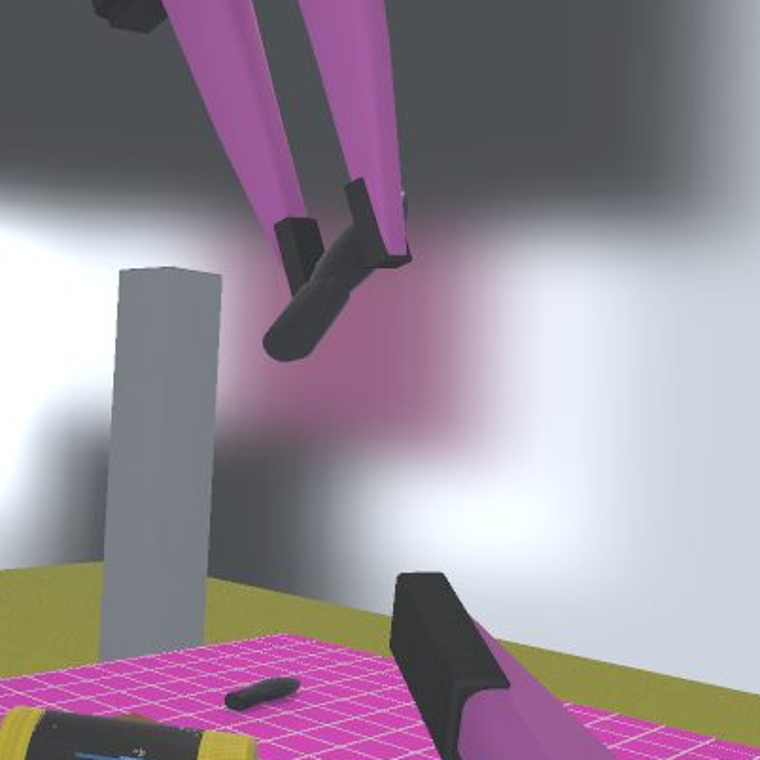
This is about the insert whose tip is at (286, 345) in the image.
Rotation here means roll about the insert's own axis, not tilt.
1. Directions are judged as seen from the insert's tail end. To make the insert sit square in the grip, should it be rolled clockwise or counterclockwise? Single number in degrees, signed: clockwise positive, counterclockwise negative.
+6

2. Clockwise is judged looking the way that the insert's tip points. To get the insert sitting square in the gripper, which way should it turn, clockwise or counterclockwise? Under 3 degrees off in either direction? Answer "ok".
clockwise
